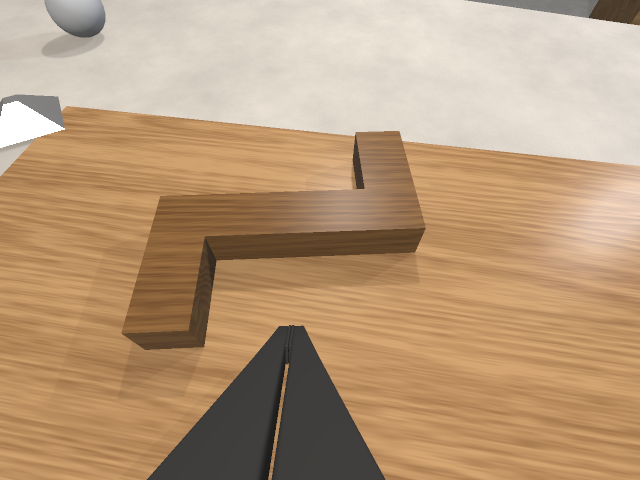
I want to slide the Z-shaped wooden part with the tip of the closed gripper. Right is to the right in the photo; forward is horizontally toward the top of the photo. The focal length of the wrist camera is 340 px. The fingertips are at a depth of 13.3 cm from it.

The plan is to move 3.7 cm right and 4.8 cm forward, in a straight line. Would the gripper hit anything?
Yes

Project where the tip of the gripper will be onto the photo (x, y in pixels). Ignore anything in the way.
(374, 233)

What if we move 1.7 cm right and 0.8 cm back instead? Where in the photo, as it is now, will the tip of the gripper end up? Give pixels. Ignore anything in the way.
(335, 353)
